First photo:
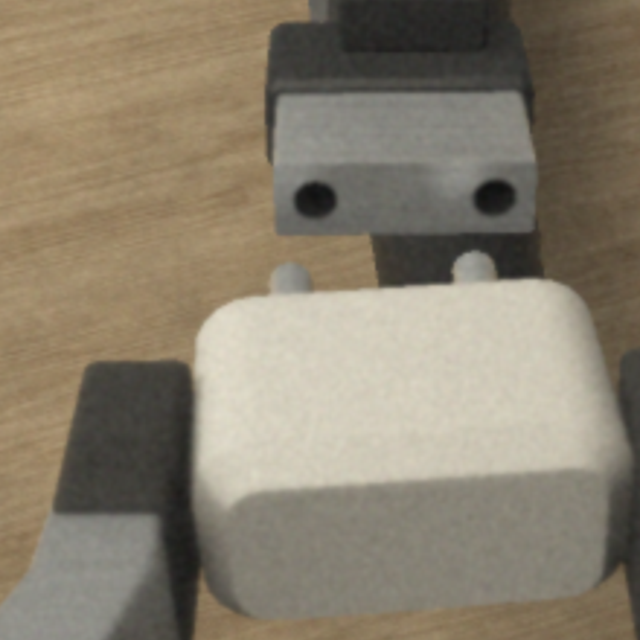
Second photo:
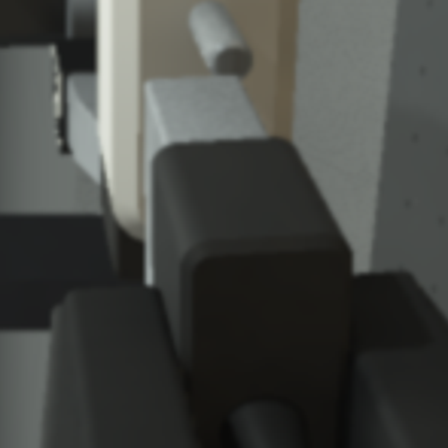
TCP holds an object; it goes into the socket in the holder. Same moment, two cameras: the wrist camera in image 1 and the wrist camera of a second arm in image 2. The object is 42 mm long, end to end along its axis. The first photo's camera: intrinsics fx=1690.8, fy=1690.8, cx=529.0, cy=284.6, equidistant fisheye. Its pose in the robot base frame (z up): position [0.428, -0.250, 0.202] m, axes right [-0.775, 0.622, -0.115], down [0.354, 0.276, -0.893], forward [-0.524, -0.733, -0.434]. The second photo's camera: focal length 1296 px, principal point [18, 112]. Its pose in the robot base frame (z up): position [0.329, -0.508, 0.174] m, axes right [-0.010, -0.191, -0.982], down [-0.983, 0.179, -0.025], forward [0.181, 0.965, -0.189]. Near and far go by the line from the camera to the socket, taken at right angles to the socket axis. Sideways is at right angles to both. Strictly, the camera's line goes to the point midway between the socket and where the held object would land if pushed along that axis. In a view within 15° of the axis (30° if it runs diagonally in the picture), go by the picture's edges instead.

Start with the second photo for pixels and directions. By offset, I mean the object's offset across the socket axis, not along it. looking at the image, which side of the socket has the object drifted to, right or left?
right
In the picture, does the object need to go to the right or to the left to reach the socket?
It needs to go to the left.
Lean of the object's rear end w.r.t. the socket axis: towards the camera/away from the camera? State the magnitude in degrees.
3° away
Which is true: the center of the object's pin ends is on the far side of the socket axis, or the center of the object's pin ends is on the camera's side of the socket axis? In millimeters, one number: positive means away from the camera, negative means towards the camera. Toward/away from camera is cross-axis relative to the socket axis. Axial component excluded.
-1.0
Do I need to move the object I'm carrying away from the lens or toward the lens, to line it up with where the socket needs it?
I need to move it away from the lens.
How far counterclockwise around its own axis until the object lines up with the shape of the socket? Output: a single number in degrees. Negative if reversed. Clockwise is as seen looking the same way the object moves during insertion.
-1
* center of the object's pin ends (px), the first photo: [382, 272]
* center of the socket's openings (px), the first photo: [405, 198]
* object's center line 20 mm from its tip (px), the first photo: [397, 389]
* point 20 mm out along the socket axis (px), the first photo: [413, 303]
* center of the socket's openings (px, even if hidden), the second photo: [191, 212]
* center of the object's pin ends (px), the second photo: [228, 154]
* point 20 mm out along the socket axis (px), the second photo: [164, 128]
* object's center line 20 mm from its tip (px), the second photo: [200, 87]
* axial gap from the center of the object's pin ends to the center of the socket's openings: 7.0 mm
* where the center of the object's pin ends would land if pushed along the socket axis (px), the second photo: [241, 185]
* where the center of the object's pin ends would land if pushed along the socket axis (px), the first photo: [380, 237]
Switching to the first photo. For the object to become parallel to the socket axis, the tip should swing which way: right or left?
right
